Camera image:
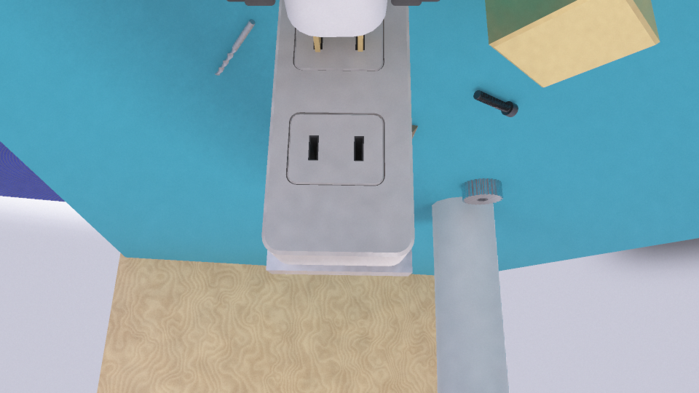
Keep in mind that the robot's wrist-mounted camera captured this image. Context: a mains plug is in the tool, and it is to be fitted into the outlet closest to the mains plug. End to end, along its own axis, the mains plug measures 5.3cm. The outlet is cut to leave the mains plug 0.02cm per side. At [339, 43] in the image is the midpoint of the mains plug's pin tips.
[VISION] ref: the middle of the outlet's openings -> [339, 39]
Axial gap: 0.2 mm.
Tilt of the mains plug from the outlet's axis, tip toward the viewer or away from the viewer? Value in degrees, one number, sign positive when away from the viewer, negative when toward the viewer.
0
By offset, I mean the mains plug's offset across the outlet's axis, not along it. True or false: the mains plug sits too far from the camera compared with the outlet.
False
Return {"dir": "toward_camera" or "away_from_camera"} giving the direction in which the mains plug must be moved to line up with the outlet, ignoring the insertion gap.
{"dir": "away_from_camera"}
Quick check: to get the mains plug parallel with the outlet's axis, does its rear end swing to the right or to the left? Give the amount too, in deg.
right, 1°
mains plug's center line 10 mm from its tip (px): [337, 21]
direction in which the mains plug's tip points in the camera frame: [0.01, 0.28, 0.96]
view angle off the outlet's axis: 37°
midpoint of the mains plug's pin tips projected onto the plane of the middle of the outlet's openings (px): [339, 44]
